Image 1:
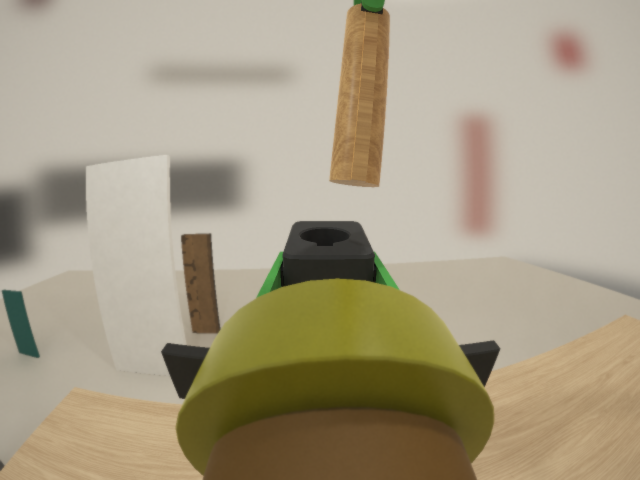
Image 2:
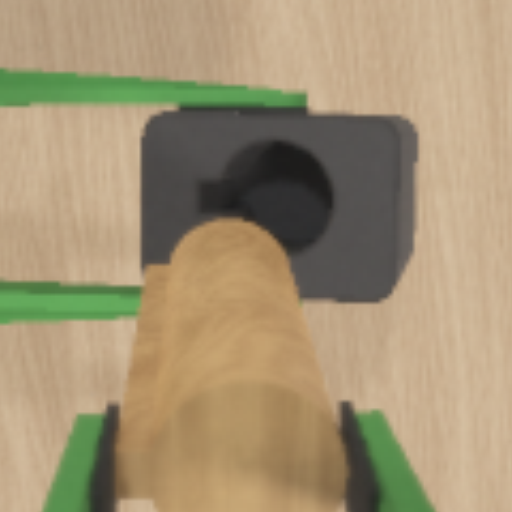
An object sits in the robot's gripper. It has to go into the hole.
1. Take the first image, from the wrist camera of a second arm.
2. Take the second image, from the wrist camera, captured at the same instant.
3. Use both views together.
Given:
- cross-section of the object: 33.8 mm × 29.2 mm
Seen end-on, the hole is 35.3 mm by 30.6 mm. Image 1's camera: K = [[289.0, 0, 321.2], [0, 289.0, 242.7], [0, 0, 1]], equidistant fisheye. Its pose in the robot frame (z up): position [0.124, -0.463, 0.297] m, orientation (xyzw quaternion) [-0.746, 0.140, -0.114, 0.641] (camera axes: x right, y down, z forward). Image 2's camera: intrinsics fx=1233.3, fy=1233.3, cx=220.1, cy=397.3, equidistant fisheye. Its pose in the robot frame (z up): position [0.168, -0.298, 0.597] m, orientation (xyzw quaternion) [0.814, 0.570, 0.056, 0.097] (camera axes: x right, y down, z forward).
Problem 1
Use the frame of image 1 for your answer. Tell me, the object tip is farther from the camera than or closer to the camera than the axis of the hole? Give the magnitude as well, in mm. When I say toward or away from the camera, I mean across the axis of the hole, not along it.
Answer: 4 mm closer

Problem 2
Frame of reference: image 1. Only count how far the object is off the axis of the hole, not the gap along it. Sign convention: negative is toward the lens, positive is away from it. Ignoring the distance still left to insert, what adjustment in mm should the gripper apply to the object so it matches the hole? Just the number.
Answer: 4

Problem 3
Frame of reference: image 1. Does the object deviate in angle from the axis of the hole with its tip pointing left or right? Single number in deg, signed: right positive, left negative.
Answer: -5.2

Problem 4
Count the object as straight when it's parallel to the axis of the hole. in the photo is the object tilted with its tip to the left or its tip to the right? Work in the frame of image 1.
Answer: left

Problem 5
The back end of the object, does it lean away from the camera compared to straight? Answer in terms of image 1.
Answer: Yes

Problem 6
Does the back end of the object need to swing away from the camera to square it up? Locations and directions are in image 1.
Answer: No
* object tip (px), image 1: (354, 183)
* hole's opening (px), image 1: (324, 234)
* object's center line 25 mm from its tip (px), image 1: (358, 141)
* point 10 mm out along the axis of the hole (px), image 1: (324, 218)
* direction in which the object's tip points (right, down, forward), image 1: [-0.10, 0.99, 0.11]
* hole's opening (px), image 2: (273, 199)
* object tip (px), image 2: (228, 279)
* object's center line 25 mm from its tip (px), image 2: (231, 306)
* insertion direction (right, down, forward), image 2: [0.21, -0.22, 0.95]
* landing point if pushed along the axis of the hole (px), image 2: (253, 263)
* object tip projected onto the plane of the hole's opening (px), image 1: (352, 236)
